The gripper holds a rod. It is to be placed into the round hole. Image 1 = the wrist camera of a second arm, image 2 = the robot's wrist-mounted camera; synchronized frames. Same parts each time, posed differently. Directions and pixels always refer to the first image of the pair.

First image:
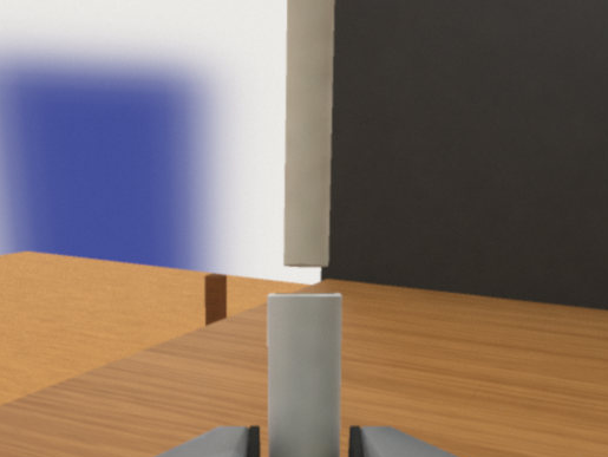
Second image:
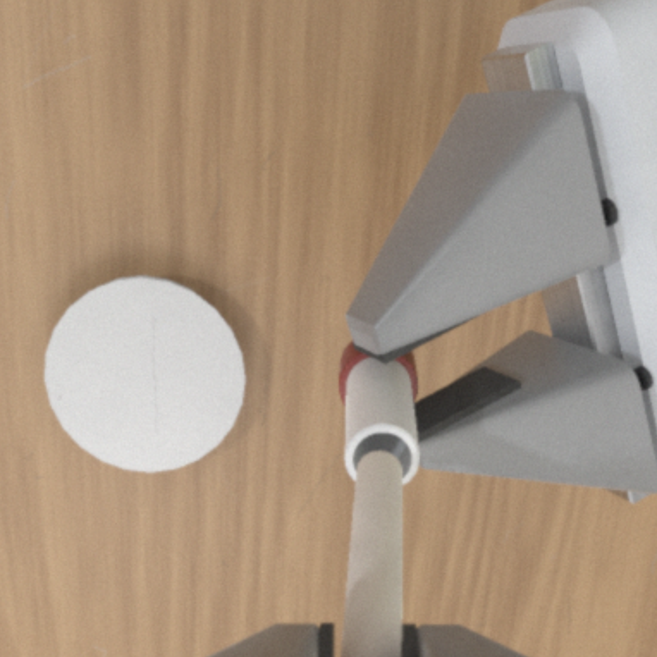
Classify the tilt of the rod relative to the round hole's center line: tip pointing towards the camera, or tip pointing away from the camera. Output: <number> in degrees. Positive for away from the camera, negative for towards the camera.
-2
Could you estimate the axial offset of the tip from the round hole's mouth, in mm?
4.7 mm

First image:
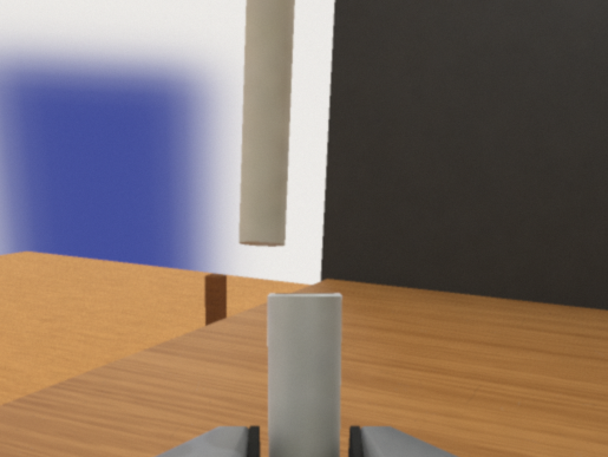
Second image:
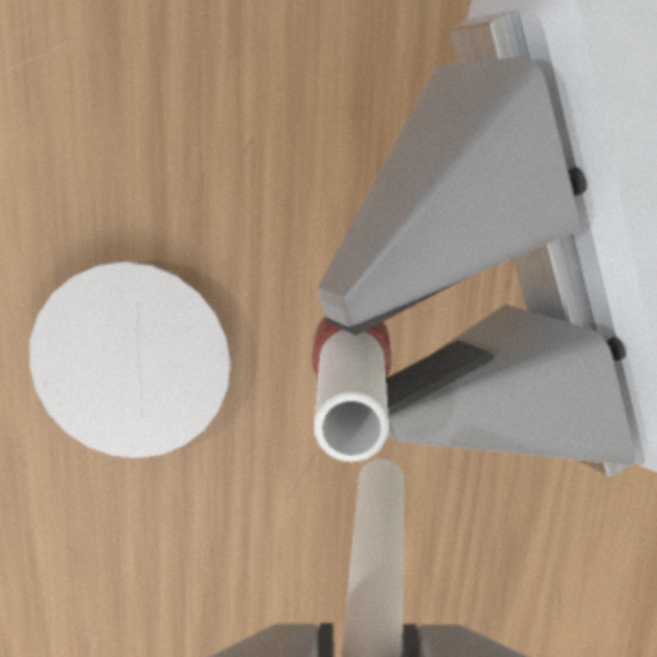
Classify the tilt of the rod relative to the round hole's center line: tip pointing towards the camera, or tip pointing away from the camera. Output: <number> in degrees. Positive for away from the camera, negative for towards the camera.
-2
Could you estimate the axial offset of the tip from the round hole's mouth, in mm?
8.1 mm

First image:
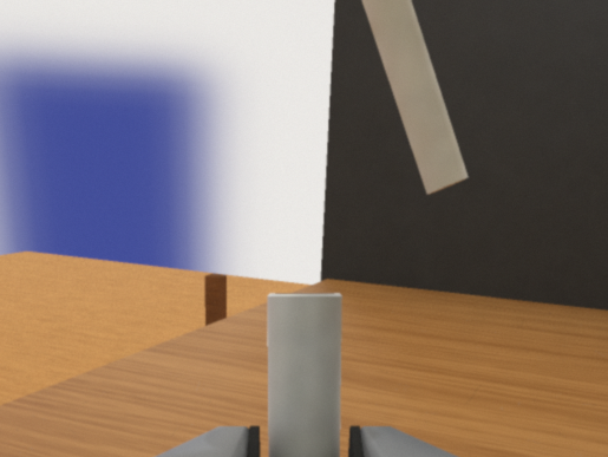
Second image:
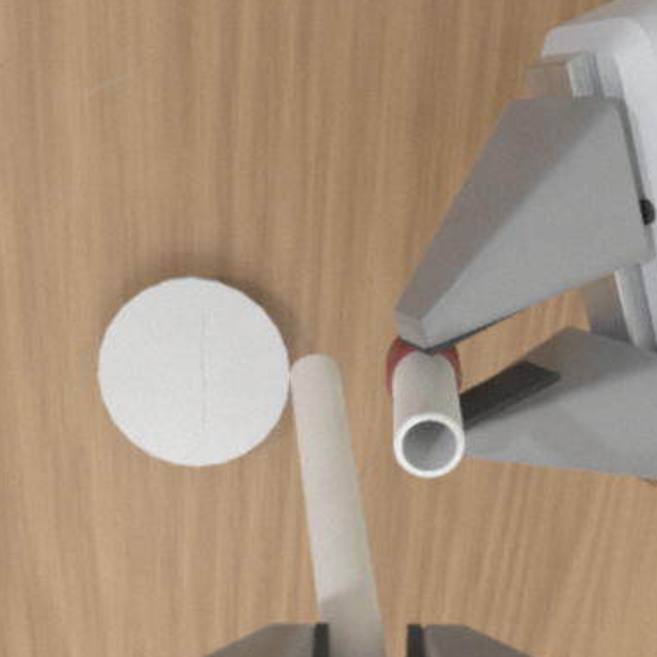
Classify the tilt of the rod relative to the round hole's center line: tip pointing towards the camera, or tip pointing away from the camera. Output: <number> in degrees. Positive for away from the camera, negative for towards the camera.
4
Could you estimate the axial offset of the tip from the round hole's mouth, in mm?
19.3 mm
